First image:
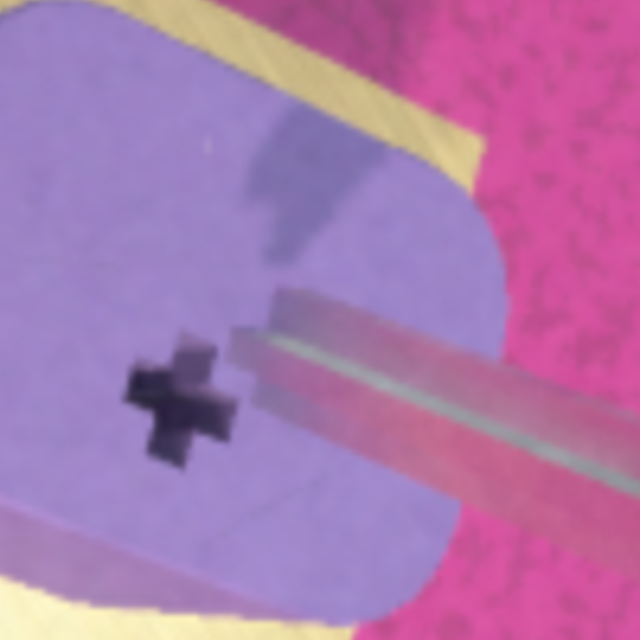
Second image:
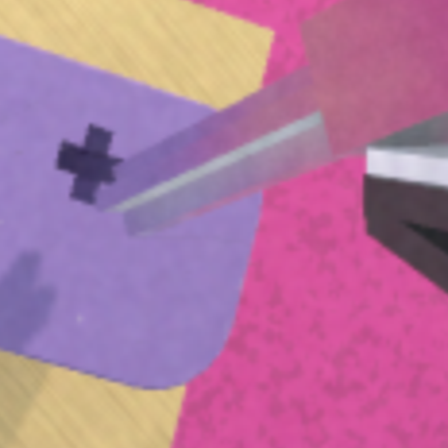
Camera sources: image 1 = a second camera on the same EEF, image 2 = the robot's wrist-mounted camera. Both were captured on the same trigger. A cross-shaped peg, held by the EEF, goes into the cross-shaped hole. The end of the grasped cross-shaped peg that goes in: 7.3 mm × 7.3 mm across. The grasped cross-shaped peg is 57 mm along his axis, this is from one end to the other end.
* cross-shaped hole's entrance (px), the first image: (182, 400)
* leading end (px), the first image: (272, 344)
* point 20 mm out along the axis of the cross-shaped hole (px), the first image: (396, 385)
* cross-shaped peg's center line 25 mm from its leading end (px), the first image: (589, 476)
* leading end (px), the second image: (128, 201)
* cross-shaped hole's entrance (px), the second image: (91, 164)
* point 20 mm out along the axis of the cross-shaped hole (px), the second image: (205, 184)
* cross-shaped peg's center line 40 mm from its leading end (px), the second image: (375, 87)
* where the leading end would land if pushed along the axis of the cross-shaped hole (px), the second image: (86, 192)
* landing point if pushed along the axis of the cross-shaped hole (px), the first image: (192, 352)
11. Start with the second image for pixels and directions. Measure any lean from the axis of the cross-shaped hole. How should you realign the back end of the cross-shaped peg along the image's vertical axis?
Tilt it down
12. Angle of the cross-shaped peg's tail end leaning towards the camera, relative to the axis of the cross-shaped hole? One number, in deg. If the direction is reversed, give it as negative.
8
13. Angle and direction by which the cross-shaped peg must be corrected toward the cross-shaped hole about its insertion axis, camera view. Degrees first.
18° clockwise
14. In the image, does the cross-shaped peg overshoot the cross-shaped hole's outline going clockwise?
No.
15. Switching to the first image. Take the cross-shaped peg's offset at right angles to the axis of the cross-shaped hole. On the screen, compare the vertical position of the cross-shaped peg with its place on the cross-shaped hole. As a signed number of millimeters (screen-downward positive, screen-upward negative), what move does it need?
+2.9 mm
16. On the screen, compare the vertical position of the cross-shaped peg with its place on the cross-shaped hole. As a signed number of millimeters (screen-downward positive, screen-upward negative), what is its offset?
-2.9 mm
